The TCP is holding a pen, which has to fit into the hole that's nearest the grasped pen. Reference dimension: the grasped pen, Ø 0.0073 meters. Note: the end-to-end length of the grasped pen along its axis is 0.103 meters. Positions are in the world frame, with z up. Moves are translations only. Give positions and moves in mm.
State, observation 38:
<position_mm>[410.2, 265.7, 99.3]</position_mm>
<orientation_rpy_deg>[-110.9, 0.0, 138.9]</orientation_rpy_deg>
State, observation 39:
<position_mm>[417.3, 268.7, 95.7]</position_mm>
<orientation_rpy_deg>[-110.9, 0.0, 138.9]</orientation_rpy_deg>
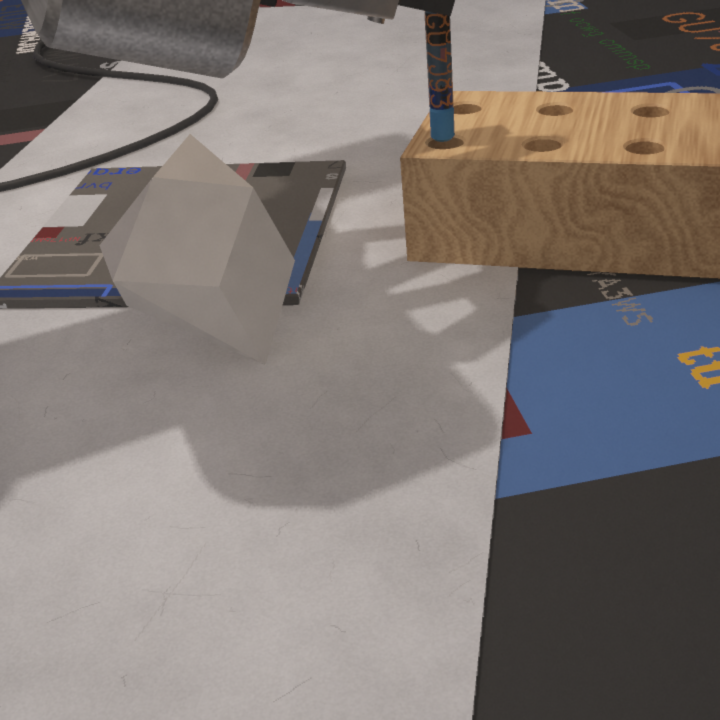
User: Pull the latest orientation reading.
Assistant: [-110.9, 0.0, 138.9]
